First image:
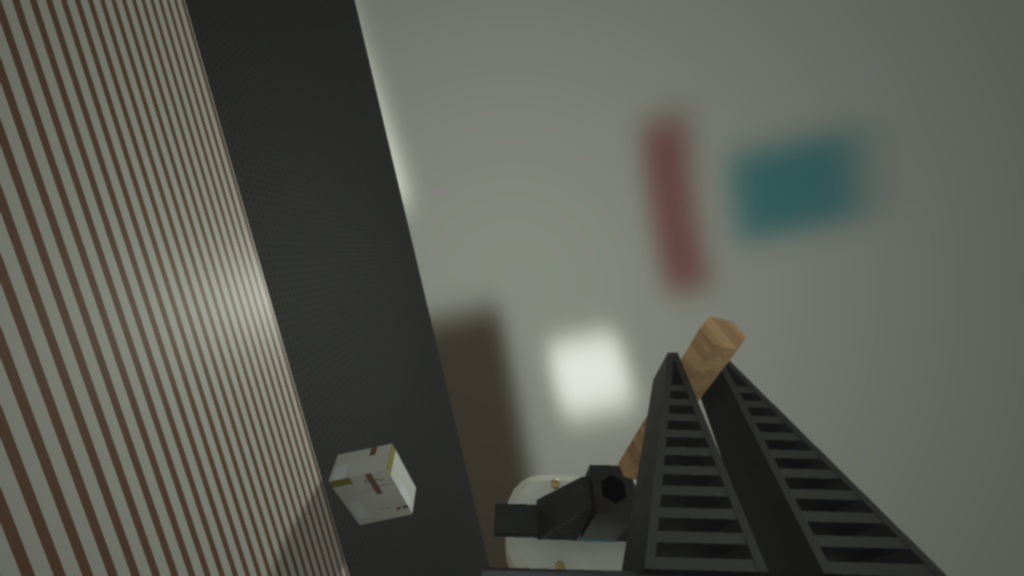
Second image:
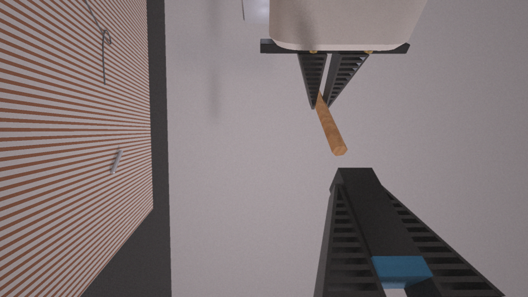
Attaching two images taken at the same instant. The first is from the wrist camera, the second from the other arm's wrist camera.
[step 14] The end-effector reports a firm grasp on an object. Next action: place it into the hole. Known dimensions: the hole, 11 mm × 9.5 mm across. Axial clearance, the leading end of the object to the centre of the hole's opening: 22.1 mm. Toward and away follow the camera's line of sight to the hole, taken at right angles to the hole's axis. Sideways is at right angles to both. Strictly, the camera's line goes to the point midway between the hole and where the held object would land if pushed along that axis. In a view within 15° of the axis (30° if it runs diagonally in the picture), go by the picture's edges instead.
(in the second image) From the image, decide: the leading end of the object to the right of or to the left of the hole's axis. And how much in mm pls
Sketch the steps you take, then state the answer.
Tip at (339, 151), hole at (349, 179)
Gap along the axis ≈ 22.1 mm
Pushed straight in, it lands at (352, 179)
Its miss has a component of 2.7 px to the right
Scale that way ≈ 2.0 px/mm
Offset = 2.7 / 2.0 = 1.4 mm
=> Right, 1.4 mm
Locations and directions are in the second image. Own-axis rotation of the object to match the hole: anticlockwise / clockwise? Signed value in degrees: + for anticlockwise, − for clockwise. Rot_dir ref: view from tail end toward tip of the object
-14
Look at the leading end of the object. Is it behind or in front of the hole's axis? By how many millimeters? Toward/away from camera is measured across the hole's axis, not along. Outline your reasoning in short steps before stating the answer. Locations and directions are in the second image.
The second image: tip at (339, 151), hole at (349, 179)
The first image: tip at (631, 467), hole at (613, 488)
Let g be the gap along the axis, d the offset away from the second image's camera, and s the offset to the right in the second image
s ≈ 1.4 mm
In the second image it looks 17.6 mm out along the axis: 0.83 g - 0.55 d = 17.6
In the first image it looks 10.0 mm out along the axis: 0.38 g + 0.91 d + 0.16 s = 10.0
Solving: g = 22.2 mm, d = 1.5 mm
=> Behind, 1.5 mm
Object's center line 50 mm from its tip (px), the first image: (677, 399)
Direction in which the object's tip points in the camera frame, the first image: [-0.02, 0.71, 0.70]
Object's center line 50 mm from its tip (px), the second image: (321, 108)
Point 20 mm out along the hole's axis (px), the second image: (338, 152)
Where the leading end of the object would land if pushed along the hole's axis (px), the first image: (617, 487)
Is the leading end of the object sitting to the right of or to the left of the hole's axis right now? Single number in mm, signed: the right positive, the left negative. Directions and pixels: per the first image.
1.9
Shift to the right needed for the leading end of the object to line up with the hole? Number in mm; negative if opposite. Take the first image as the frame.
-1.9
